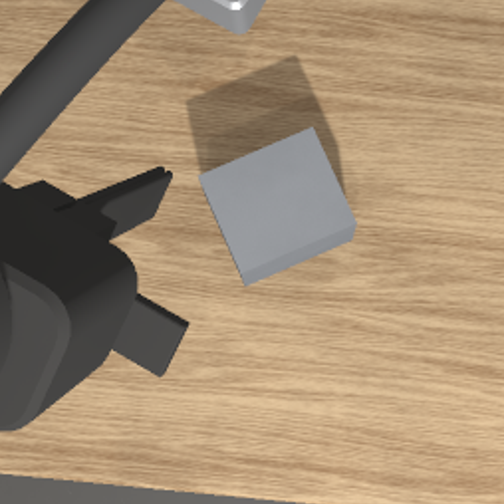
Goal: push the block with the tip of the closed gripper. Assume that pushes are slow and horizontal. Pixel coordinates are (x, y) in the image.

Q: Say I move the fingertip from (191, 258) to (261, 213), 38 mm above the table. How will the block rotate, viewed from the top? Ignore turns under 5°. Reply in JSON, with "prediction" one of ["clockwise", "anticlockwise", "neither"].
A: {"prediction": "neither"}
